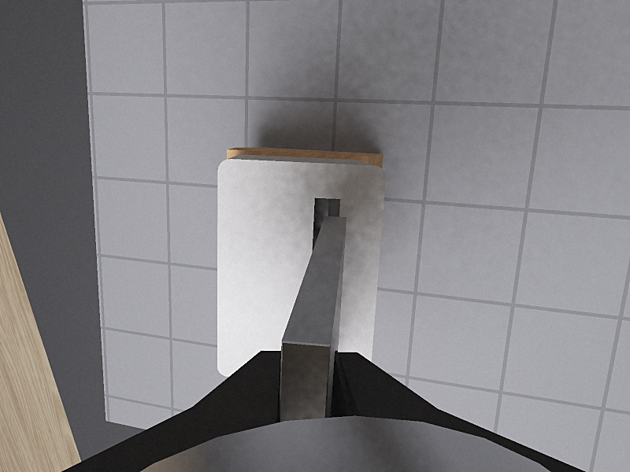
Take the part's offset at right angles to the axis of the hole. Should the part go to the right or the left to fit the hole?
It should go to the left.
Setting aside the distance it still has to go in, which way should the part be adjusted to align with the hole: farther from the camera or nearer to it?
Nearer
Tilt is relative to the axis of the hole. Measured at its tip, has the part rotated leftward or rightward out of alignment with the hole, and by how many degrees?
Rightward, 10°
